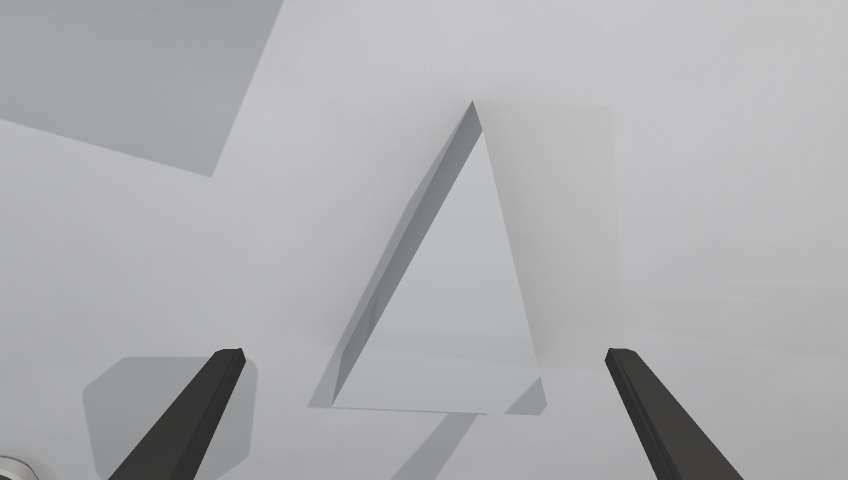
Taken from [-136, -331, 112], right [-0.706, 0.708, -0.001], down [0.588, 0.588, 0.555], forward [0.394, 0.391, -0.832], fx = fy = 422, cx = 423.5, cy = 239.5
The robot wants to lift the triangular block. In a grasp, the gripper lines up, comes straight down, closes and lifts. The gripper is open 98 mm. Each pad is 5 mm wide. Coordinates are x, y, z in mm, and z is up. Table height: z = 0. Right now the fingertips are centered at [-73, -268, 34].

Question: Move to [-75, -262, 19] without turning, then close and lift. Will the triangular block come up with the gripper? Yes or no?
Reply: Yes

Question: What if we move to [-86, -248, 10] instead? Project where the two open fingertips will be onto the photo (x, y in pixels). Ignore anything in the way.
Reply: [345, 308] and [648, 307]

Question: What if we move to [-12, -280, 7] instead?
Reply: [153, 361] and [418, 361]

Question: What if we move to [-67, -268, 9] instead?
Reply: [262, 303] and [563, 302]

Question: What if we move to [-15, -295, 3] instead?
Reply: [122, 328] and [393, 328]
